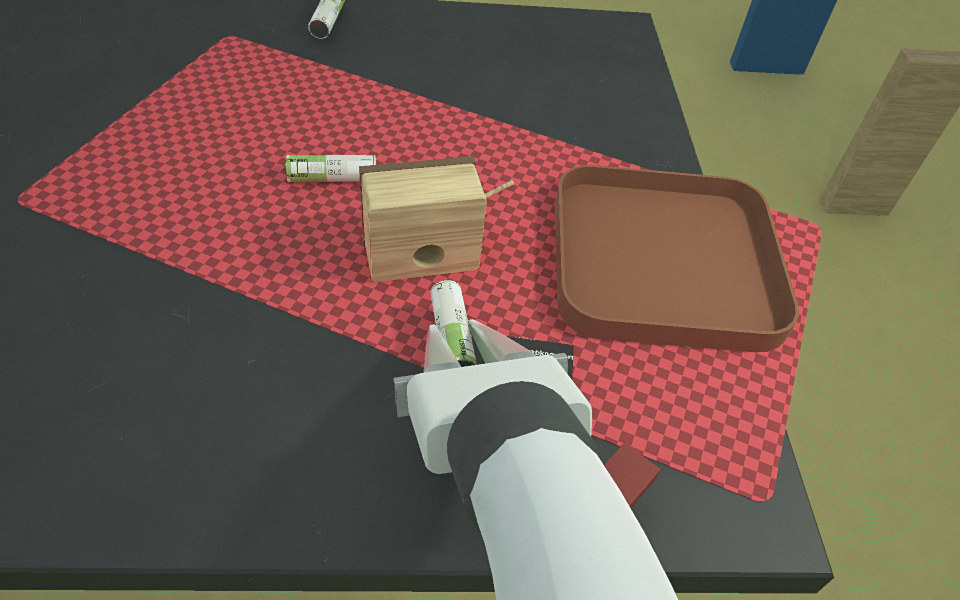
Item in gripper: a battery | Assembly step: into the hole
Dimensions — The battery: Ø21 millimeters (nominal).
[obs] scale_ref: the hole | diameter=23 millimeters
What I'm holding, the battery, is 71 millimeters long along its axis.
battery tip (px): (445, 290)
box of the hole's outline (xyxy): [412, 244, 444, 267]

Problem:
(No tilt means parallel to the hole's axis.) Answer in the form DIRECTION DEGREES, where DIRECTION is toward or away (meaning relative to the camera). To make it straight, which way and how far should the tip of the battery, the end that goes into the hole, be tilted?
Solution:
toward 4
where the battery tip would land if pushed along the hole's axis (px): (436, 255)
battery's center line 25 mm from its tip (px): (450, 317)
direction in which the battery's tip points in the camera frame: [-0.17, -0.72, 0.68]
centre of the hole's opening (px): (428, 256)

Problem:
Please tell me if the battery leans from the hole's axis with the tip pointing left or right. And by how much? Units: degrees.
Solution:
3° right

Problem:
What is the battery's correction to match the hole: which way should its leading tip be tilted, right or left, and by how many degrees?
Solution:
Left, 3 degrees
